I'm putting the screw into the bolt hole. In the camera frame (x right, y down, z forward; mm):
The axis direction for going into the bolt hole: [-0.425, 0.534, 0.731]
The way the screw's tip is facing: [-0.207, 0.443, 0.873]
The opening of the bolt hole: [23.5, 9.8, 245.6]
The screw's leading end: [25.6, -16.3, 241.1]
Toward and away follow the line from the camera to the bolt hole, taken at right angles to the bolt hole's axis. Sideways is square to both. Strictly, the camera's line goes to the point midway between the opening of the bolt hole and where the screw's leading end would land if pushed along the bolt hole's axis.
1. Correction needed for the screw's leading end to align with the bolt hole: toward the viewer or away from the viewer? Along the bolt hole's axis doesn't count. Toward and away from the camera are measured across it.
toward

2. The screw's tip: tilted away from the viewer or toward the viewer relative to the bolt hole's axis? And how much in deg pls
15 degrees away

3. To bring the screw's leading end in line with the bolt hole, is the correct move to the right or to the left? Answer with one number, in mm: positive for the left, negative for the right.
-16

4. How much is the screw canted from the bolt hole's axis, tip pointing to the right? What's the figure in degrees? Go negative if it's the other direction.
5
